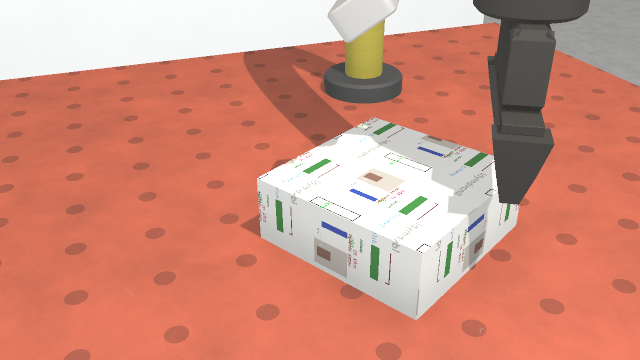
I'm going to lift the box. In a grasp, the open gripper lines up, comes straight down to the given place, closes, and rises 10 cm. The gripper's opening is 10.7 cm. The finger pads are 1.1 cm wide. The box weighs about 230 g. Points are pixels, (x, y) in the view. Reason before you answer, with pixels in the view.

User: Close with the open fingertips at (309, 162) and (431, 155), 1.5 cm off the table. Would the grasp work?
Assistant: Way in: clear.
The fingers overlap it by 3.6 cm from their tips.
They meet a corner or a slope.
That's too steep for friction to hold.
Answer: No.
